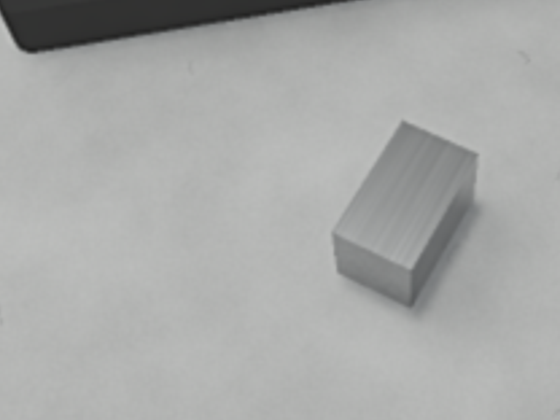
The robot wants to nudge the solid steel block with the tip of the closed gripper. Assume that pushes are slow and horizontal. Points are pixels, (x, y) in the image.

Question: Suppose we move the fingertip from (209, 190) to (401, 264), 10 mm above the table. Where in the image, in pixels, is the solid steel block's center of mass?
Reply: (406, 214)

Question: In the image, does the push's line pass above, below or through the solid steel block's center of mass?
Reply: Below it

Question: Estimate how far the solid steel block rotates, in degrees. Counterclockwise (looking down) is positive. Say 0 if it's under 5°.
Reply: 43
